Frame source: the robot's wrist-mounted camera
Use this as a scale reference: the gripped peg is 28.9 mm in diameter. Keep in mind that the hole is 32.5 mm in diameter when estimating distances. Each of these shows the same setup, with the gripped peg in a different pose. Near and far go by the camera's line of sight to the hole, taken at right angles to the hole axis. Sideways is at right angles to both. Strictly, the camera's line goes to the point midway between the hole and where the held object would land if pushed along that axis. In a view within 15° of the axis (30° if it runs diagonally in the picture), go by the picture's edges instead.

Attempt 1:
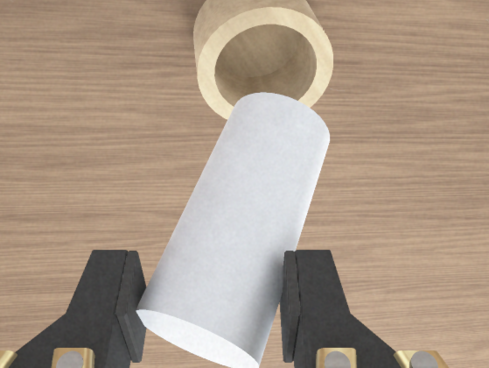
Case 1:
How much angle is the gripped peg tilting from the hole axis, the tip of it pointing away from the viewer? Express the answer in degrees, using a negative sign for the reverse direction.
-8

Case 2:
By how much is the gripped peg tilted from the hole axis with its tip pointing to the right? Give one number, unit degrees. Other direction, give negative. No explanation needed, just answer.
31

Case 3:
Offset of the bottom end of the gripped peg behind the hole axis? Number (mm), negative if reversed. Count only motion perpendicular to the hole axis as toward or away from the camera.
6.2
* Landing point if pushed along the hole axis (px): (267, 88)

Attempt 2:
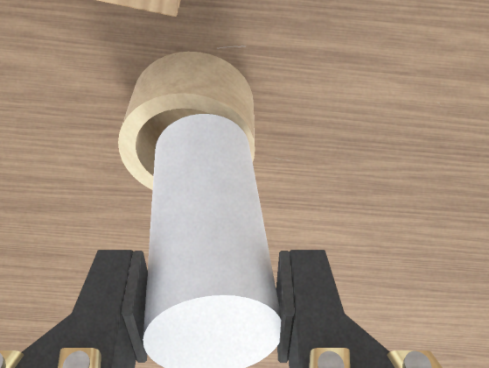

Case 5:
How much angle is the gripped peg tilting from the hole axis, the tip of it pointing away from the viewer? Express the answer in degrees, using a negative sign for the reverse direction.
1

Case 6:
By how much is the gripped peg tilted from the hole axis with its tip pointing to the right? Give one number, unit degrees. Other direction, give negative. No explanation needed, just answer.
-6

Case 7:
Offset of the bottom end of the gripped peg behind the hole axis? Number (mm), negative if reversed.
-3.3
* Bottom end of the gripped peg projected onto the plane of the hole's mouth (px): (203, 144)

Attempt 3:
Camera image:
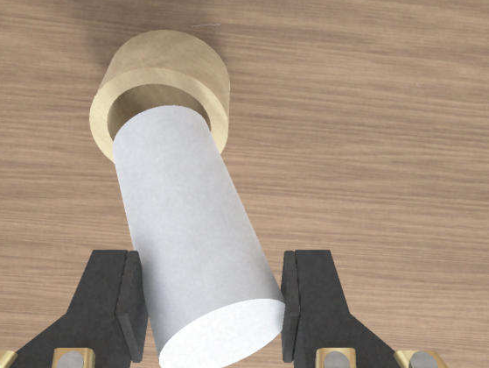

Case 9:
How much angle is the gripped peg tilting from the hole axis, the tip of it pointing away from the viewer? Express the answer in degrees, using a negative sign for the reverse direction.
-2

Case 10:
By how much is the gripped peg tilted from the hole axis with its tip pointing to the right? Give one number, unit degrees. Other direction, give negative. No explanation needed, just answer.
-21

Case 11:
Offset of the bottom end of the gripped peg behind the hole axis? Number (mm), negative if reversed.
-1.6
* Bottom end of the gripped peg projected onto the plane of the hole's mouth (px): (165, 125)

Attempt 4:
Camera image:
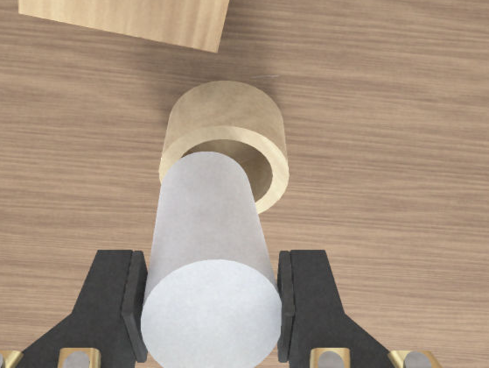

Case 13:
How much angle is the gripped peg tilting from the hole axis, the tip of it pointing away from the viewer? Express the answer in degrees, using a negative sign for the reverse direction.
21

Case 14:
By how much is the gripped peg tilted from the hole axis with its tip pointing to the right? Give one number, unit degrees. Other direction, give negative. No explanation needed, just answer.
-4

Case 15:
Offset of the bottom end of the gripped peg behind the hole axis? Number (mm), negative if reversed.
0.6
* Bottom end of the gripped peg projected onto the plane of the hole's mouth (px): (207, 177)

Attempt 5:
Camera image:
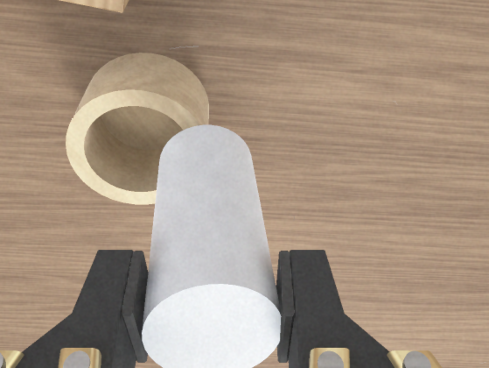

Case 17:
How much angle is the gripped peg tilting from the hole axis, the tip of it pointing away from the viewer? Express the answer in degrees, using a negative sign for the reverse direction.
3

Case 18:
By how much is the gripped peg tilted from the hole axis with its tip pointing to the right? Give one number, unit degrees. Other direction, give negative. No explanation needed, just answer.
-2

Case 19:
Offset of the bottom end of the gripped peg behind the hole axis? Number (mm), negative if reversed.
1.1
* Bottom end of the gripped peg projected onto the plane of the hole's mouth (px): (206, 162)

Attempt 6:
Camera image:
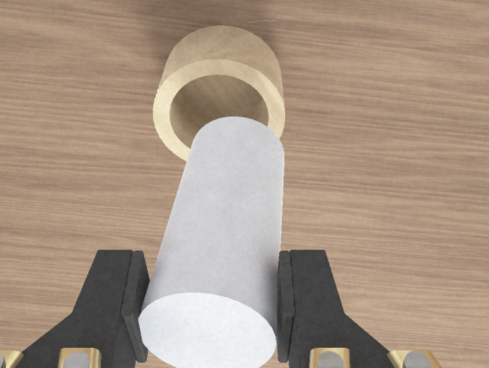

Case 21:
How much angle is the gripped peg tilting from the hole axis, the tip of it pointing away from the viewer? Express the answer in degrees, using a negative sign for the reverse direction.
-1

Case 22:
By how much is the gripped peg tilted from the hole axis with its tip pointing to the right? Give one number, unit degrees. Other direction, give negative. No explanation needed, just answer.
5

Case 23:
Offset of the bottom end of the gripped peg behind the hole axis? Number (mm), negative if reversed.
4.4
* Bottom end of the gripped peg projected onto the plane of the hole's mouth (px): (238, 130)

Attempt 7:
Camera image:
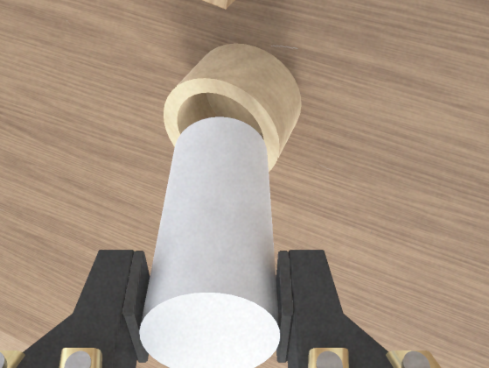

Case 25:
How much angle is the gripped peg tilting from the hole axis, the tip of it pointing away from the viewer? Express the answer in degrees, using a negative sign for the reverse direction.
13

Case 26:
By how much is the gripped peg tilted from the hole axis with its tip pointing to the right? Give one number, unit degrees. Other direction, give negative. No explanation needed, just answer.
-18

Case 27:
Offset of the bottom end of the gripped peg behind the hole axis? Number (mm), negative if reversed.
-6.7
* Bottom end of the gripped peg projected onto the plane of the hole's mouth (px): (238, 129)

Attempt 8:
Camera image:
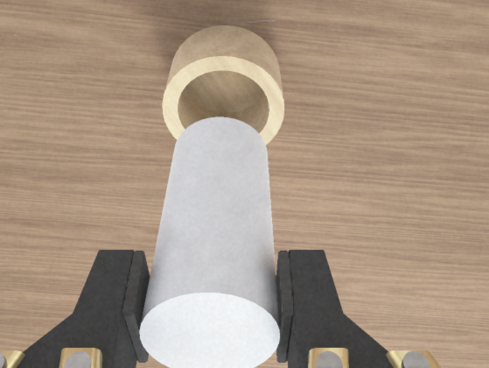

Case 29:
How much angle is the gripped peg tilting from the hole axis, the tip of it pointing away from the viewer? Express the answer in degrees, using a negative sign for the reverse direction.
0

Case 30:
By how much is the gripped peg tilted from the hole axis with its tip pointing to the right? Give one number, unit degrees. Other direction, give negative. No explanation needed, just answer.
0

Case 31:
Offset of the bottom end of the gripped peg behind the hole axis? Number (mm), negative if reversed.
0.0
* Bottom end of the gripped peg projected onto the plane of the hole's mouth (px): (223, 110)
